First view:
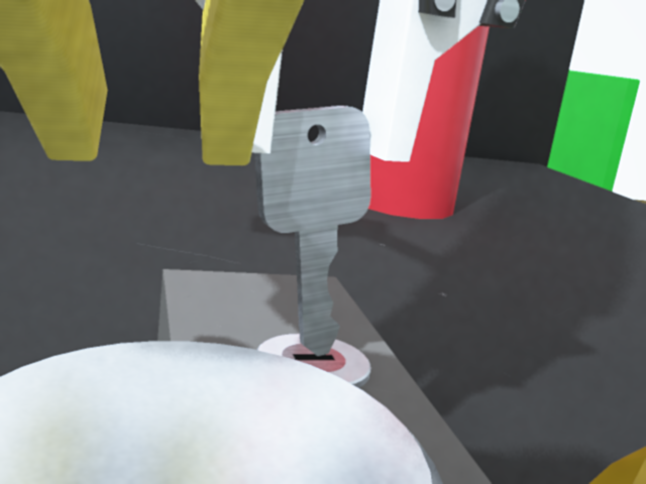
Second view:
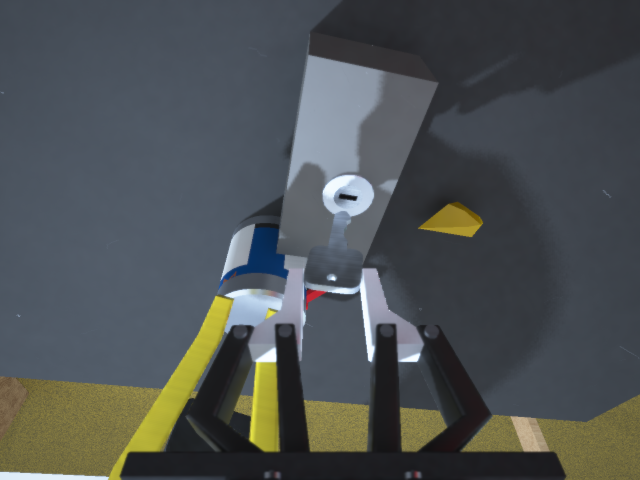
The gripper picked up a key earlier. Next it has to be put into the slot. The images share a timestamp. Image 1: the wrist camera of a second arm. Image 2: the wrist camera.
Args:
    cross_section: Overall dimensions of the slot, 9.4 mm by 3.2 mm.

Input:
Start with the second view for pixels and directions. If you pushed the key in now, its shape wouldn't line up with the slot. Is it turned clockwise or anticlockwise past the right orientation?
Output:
It's turned anticlockwise past it.
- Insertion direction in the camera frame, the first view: [-0.13, 0.95, 0.27]
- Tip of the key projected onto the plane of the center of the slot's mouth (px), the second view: (343, 207)
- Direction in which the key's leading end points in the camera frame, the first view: [0.03, 0.95, 0.30]
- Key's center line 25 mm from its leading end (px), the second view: (338, 245)
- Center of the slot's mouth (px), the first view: (313, 357)
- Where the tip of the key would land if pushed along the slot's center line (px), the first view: (318, 371)
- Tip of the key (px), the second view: (343, 213)

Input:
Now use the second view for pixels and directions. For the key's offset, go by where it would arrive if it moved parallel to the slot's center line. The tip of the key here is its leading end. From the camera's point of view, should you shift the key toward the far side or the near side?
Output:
The near side

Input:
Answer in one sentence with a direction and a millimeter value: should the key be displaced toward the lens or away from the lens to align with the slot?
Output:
It should be displaced 6.2 mm toward the lens.
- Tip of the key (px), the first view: (320, 352)
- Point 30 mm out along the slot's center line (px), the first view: (332, 229)

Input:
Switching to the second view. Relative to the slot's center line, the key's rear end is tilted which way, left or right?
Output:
Left

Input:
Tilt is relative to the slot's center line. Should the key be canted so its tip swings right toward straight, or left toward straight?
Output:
Left
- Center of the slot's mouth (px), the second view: (348, 197)

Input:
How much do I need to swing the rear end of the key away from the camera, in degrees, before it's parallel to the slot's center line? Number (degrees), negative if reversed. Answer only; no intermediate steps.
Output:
+3.9

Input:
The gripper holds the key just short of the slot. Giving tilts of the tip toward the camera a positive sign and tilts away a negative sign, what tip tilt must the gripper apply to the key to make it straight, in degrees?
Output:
+3.9°
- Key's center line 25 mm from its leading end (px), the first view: (316, 241)
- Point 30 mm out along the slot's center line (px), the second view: (352, 237)
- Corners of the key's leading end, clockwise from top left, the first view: (313, 351), (323, 349), (328, 353), (317, 356)
